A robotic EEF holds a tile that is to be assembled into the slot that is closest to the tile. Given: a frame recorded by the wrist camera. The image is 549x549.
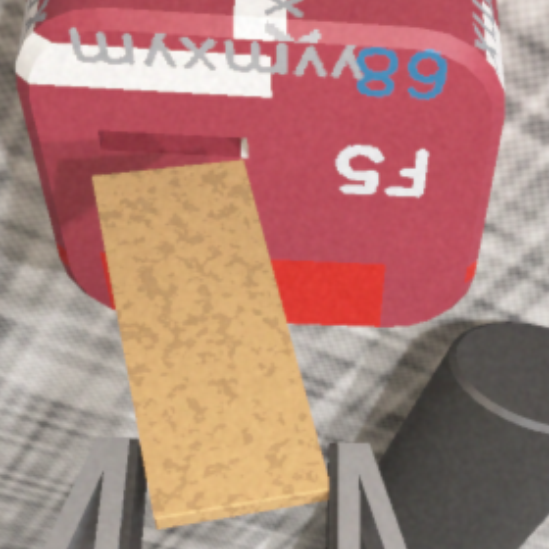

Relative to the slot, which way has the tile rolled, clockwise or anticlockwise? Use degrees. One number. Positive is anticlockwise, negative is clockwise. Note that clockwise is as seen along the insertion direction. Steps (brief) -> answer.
Across its leading end, its midline runs from (93, 182) to (243, 165)
Matched to the slot, that would run from (93, 182) to (243, 165)
So it's rolled about 0°
Answer: 0

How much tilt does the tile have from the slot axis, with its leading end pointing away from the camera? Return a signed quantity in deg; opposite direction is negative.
4

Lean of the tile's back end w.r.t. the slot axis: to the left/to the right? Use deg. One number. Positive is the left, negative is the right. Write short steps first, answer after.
Leading end at (169, 173)
30 mm back along its center line: (214, 375)
If it were straight, that would be at (150, 386)
The difference has a component of 62.5 px to the right
At about 9.88 px/mm, that's 62.5 / 9.88 = 6.3 mm
Its back end leans asin(6.3 / 30) = 12° that way, so its leading end points to the left
Answer: -12

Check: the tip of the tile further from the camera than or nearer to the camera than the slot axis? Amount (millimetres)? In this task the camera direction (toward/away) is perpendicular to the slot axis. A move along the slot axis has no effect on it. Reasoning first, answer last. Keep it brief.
Leading end at (169, 173), slot at (174, 144)
Gap along the axis ≈ 12.6 mm
Pushed straight in, it lands at (176, 96)
Its miss has a component of 47.4 px nearer to the camera
Scale that way ≈ 6.29 px/mm
Offset = 47.4 / 6.29 = 7.5 mm
Answer: Nearer, 7.5 mm

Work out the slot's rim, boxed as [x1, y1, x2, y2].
[97, 130, 248, 157]

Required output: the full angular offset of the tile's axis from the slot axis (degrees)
13°
